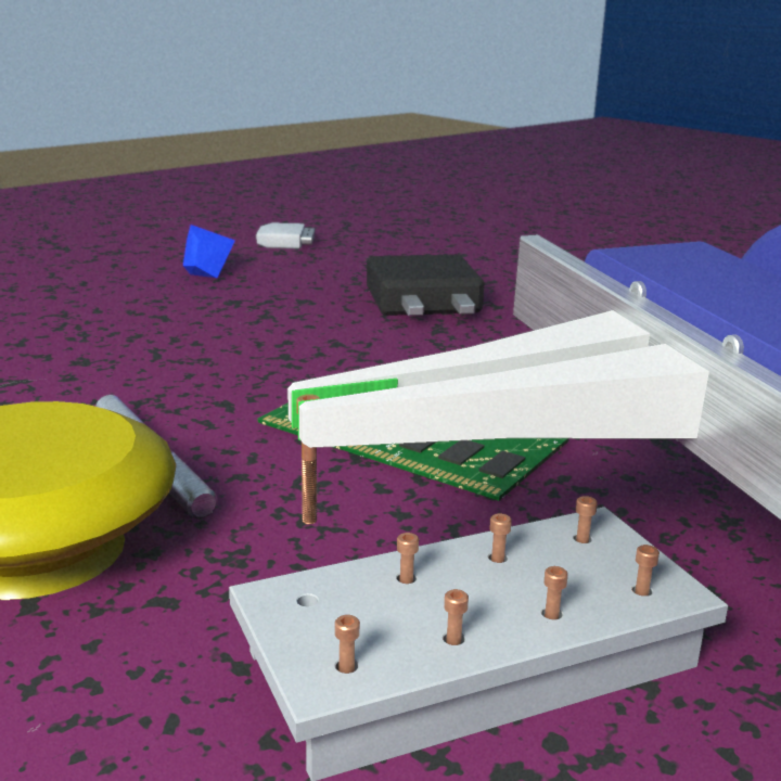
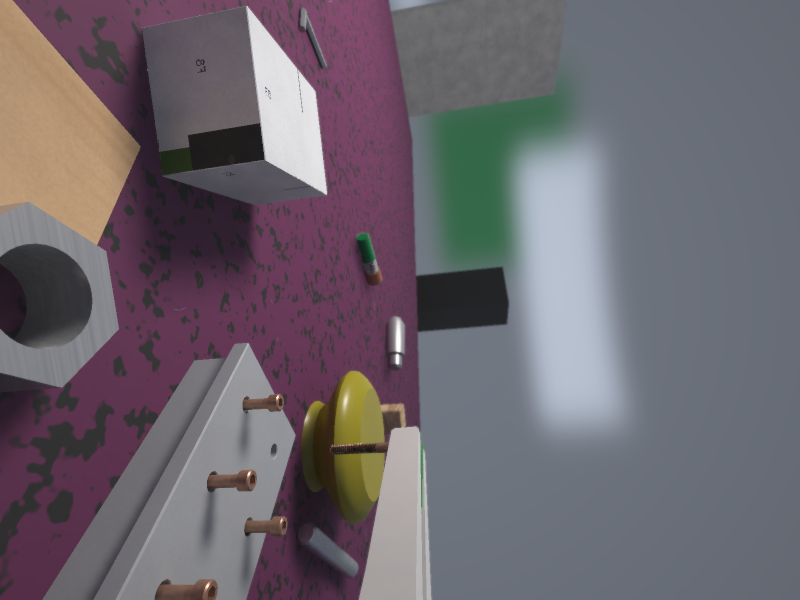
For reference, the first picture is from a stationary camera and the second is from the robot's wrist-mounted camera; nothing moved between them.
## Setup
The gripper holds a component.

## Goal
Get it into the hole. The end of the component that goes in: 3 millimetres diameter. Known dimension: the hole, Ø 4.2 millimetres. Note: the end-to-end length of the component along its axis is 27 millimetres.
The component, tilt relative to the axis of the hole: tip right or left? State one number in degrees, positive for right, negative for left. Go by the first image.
0.0

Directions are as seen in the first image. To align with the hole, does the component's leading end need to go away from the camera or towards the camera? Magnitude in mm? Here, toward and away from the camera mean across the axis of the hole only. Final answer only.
0.1 mm away
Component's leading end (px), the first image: (309, 520)
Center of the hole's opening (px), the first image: (307, 600)
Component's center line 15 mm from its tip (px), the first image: (309, 453)
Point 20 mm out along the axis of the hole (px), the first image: (306, 515)
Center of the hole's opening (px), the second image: (274, 451)
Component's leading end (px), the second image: (332, 449)
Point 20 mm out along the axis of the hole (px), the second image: (336, 448)
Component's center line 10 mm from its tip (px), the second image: (364, 448)
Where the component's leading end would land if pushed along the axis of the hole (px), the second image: (273, 452)
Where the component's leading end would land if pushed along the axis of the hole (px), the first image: (310, 600)
